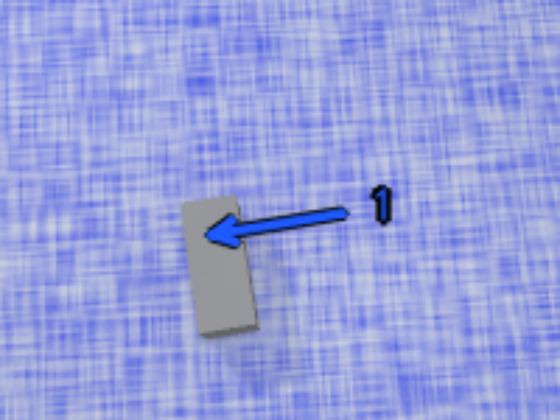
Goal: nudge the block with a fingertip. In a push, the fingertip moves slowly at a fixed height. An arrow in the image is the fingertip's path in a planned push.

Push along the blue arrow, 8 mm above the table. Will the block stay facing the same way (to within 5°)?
No.
